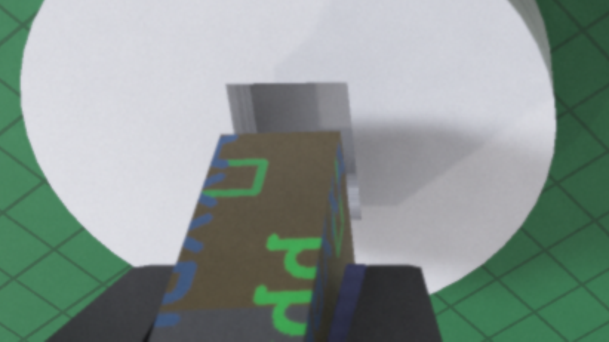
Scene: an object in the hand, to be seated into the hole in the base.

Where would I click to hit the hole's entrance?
(296, 154)
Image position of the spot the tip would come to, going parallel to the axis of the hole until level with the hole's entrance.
(298, 170)
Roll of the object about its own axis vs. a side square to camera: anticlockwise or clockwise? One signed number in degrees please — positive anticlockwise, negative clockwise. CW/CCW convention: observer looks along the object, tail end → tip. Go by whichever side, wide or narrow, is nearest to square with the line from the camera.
15.7
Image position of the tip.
(290, 200)
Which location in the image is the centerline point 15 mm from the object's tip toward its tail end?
(267, 304)
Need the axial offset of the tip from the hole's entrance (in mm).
5.1 mm
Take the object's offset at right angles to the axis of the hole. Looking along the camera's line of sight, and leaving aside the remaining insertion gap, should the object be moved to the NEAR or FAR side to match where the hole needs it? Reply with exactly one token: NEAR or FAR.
NEAR
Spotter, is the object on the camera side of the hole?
No
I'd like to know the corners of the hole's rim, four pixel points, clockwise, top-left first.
(225, 83), (347, 81), (361, 219), (248, 221)
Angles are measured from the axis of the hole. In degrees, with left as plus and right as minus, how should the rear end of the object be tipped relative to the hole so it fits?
+1.5°
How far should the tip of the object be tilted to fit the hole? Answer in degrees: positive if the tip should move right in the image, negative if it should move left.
+1.5°
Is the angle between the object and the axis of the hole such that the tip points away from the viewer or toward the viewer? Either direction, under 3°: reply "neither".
neither
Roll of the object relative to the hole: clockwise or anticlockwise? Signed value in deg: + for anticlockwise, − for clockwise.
0.0
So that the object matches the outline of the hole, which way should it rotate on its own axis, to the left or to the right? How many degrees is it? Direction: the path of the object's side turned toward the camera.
0.0°
